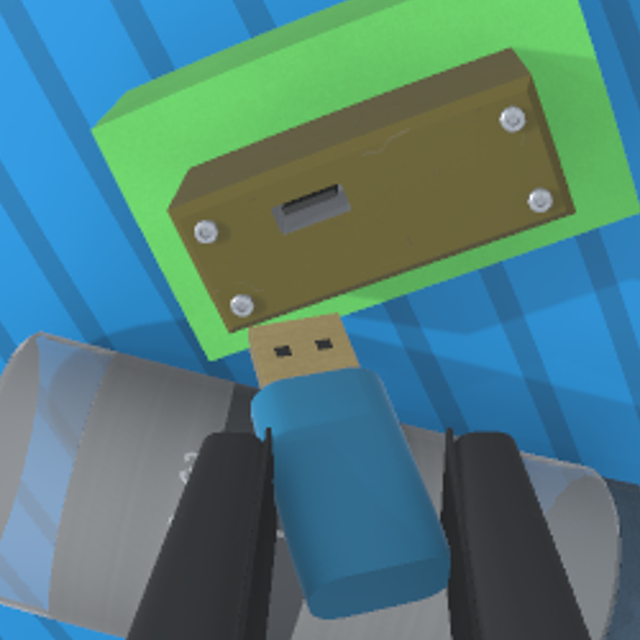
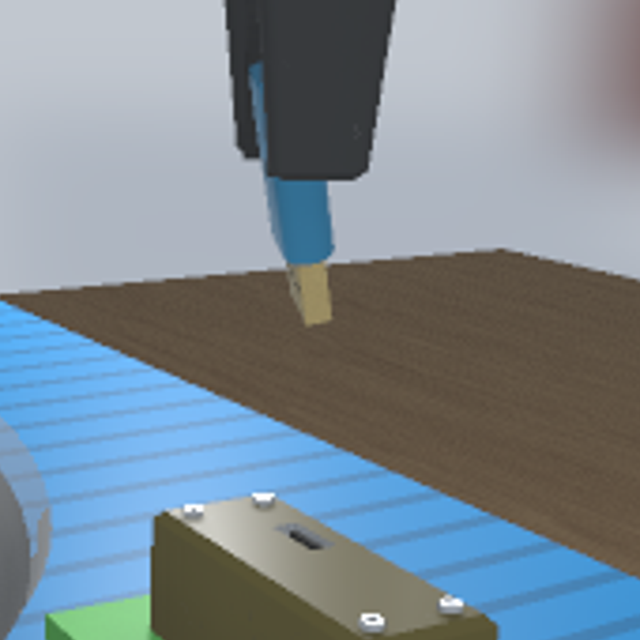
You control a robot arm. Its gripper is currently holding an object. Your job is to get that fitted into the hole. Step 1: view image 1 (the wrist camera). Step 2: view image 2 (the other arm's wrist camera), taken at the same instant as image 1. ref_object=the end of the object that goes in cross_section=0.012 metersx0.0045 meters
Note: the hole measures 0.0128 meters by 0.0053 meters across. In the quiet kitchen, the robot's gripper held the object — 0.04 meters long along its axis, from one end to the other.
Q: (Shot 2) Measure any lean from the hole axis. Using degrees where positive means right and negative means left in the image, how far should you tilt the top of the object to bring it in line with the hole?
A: 9°
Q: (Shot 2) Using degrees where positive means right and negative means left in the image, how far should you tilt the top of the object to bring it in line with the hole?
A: 9°
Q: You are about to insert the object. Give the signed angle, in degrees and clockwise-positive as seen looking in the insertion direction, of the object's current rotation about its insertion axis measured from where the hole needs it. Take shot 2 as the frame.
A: +21°
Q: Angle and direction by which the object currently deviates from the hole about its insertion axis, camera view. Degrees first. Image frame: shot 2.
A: 21° clockwise
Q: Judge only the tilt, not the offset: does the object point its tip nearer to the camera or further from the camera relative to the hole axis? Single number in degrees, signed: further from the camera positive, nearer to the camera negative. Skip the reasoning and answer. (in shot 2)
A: 19
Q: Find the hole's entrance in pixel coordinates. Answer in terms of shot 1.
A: [311, 209]
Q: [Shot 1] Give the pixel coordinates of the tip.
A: [293, 331]
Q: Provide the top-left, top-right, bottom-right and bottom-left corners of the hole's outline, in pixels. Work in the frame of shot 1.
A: [270, 208], [340, 182], [351, 209], [282, 235]
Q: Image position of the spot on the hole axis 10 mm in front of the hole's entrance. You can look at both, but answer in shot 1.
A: [307, 231]
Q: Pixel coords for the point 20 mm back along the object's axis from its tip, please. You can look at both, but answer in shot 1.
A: [332, 444]
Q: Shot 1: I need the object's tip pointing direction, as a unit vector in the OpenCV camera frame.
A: [-0.26, -0.63, 0.73]
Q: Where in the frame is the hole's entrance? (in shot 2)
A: [303, 536]
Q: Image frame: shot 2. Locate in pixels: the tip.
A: [311, 306]
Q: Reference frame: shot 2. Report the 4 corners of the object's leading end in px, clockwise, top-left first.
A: [290, 292], [315, 287], [332, 320], [306, 327]
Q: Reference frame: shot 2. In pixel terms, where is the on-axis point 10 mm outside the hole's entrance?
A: [307, 482]
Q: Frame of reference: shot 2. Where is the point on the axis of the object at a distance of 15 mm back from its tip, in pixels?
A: [300, 226]
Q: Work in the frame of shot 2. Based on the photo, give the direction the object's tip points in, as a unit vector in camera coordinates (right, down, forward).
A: [0.17, 0.78, 0.60]
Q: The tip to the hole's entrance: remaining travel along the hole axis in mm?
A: 41.1 mm
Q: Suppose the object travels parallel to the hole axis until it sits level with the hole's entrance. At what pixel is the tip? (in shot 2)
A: [297, 535]
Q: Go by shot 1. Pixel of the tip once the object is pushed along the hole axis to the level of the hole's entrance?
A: [310, 215]
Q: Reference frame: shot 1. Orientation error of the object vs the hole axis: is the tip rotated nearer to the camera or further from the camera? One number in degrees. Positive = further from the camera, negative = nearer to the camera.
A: -11
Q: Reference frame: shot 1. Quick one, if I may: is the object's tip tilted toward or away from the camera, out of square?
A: Toward
